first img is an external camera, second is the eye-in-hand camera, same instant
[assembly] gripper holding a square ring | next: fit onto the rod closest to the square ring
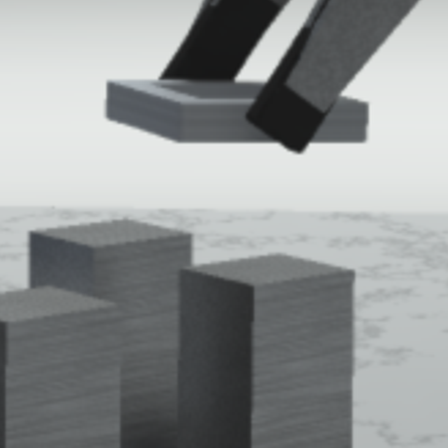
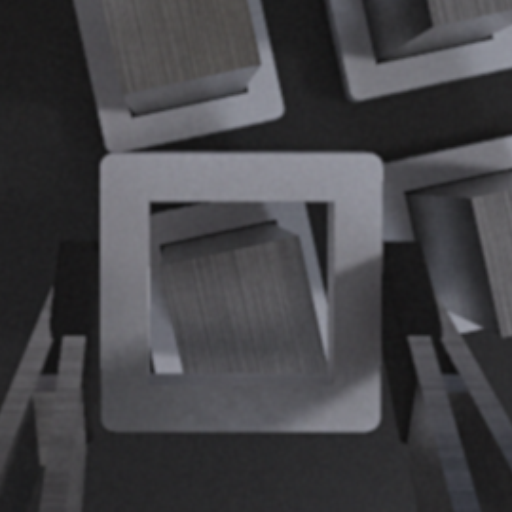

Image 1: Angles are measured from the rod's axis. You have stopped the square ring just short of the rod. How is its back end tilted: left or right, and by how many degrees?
Right, 3°

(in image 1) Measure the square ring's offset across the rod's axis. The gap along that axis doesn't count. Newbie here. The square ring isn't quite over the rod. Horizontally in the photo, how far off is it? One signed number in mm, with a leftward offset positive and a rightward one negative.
+5.8 mm

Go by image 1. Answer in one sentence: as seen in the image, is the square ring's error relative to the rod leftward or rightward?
Its error is leftward.

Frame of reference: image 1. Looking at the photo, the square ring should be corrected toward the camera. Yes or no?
No

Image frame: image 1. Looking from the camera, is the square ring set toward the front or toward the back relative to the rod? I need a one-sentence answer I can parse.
It is set toward the front.

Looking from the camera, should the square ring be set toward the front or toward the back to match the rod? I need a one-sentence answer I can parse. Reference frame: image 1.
It should be set toward the back.
